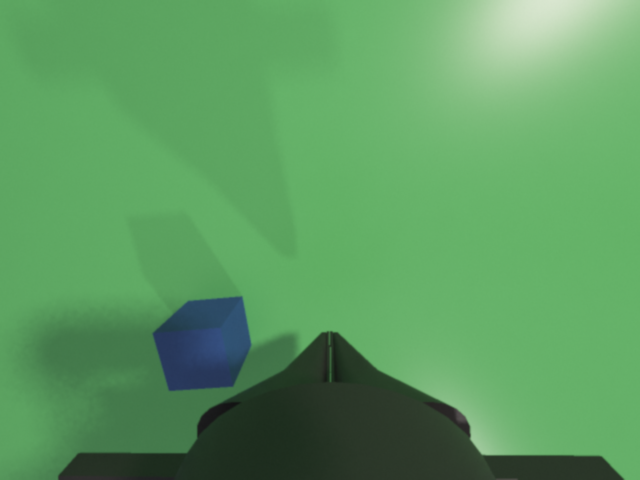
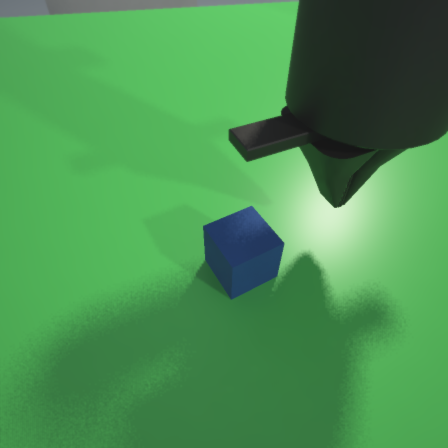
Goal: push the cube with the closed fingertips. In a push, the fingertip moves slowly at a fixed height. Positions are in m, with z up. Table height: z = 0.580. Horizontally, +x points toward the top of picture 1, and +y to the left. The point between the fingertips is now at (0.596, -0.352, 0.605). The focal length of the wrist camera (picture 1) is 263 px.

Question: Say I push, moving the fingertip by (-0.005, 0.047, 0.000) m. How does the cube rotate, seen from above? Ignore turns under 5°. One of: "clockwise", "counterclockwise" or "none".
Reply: none

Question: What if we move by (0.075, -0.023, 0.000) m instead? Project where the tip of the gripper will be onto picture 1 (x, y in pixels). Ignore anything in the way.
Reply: (396, 165)
